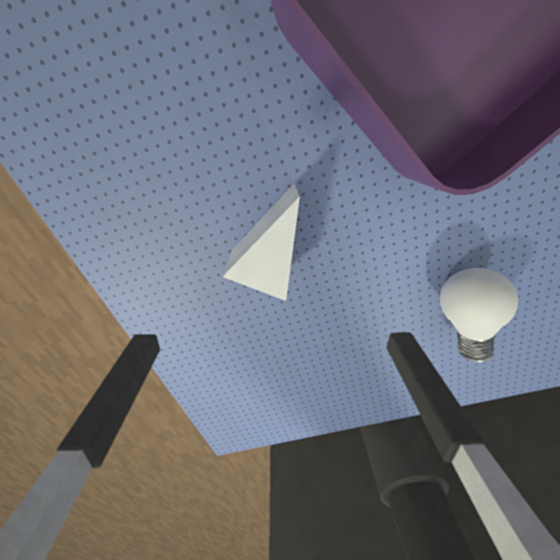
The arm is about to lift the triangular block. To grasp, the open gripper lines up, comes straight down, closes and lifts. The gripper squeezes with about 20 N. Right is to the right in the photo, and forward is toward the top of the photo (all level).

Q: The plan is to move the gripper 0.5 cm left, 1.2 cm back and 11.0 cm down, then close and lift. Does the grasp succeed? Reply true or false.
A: true

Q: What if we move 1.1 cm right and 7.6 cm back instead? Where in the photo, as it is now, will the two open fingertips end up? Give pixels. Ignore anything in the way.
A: [212, 454] and [382, 452]

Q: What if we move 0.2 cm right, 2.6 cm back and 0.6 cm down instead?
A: [181, 378] and [377, 376]

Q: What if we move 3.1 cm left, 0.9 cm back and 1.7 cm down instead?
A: [108, 333] and [304, 331]

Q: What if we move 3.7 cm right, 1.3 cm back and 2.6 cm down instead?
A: [258, 325] and [435, 324]
